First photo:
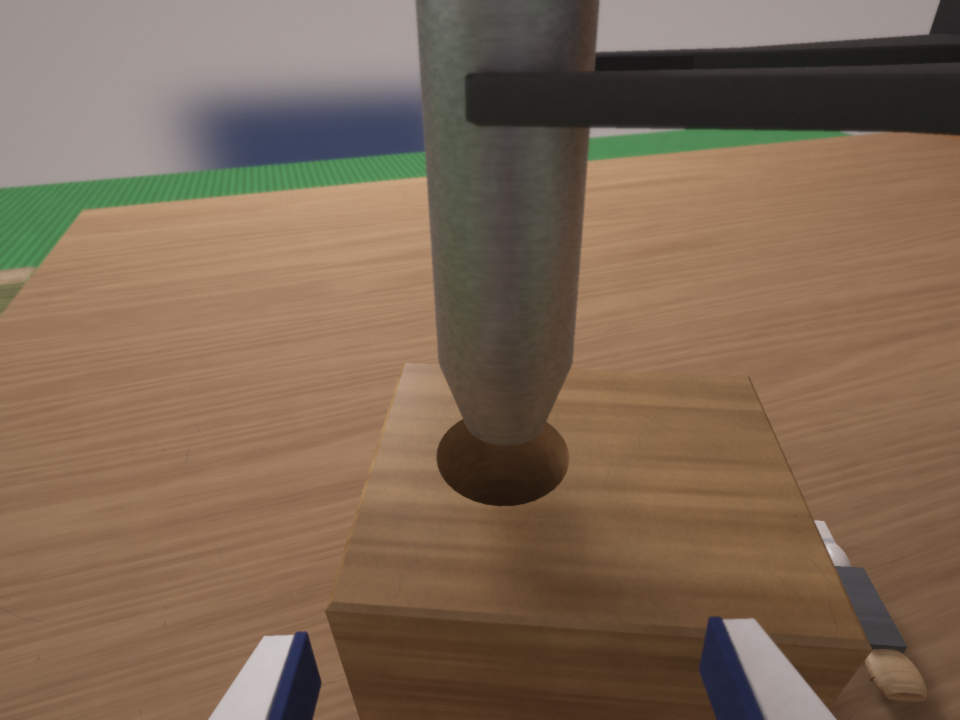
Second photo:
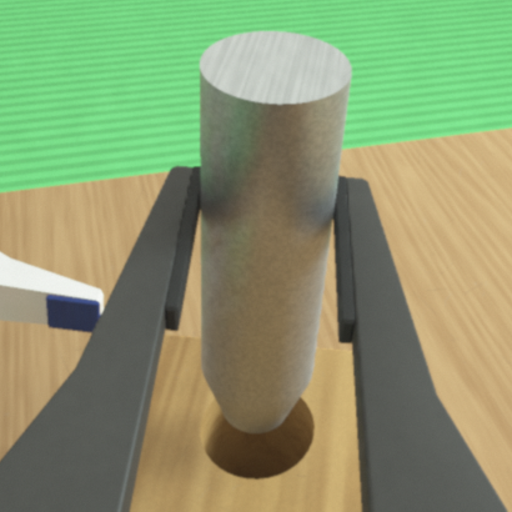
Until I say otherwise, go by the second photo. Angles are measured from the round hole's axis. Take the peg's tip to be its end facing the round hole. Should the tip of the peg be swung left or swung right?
It should be swung right.
